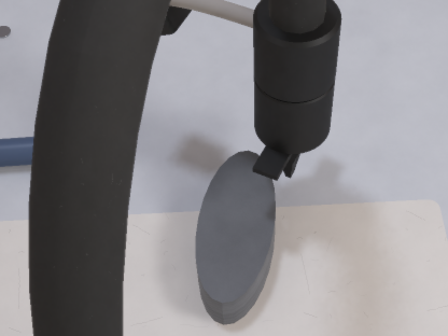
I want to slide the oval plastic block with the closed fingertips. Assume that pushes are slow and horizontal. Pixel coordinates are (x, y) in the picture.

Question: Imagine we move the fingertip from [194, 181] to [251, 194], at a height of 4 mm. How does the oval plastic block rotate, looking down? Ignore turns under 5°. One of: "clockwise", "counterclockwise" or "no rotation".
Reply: clockwise
